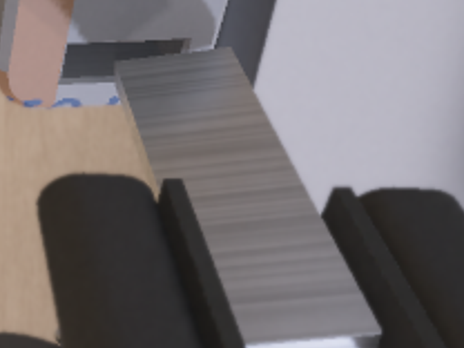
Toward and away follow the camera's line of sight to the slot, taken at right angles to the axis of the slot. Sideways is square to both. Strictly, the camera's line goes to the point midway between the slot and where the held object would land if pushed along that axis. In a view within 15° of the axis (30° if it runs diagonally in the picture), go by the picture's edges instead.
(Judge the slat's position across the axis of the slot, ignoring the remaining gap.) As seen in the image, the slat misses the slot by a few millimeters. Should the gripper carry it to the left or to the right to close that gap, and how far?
To the left, 5.4 mm
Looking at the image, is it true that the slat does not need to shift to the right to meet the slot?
Yes
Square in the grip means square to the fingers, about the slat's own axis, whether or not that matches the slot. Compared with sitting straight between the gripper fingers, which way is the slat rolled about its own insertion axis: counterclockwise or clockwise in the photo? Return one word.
counterclockwise
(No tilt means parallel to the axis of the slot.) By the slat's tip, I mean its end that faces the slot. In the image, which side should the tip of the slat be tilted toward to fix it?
Left
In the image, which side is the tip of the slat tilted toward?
Right
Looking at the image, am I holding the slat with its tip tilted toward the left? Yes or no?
No
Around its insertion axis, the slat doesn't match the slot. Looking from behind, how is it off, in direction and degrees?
Counter-clockwise by 12°
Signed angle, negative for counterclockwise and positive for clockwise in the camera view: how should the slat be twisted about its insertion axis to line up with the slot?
12°
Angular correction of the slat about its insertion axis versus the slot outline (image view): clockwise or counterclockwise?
clockwise
